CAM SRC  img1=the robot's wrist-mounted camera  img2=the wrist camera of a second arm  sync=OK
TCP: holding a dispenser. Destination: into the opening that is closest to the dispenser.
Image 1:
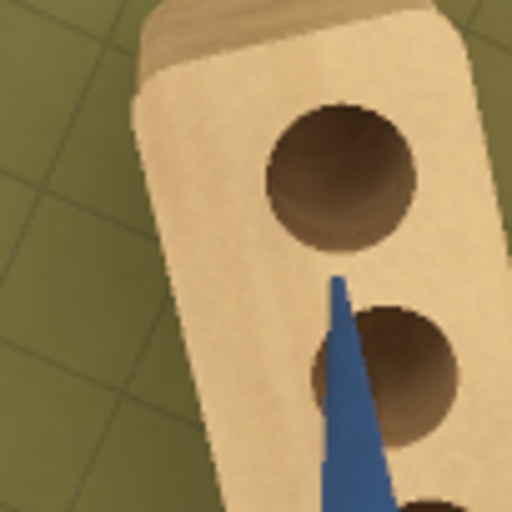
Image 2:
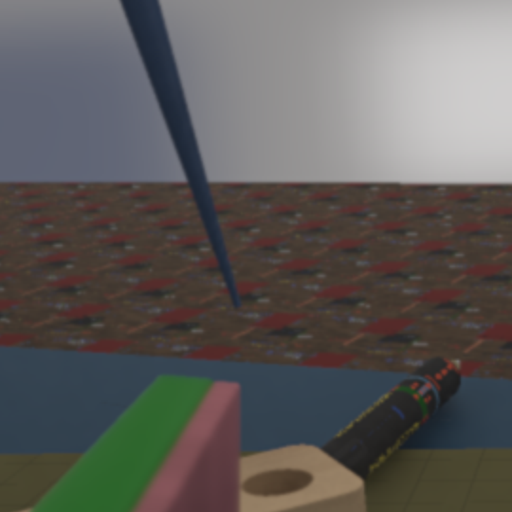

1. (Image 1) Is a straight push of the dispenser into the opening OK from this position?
No. Swing the dispenser's back end 10 deg up in the image, pivoting on its leading end. Move the dispenser 2.4 mm up in the image. Then push it straight in.
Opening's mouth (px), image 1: (341, 179)
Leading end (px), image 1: (337, 282)
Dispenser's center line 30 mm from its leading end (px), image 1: (354, 466)
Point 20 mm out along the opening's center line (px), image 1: (356, 224)
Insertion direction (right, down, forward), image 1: [-0.02, -0.29, 0.96]
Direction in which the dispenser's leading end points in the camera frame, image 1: [0.00, -0.45, 0.90]
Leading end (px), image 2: (238, 306)
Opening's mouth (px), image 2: (277, 482)
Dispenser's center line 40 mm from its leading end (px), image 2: (153, 43)
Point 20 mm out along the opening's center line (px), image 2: (262, 364)
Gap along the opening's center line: 29.2 mm
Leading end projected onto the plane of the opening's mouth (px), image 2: (261, 480)
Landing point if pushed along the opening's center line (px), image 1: (317, 209)
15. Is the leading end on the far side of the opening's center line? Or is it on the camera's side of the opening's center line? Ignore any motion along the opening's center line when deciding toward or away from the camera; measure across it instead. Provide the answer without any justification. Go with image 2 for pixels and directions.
Far side
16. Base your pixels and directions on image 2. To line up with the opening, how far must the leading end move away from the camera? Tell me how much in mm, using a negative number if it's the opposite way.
-1.6
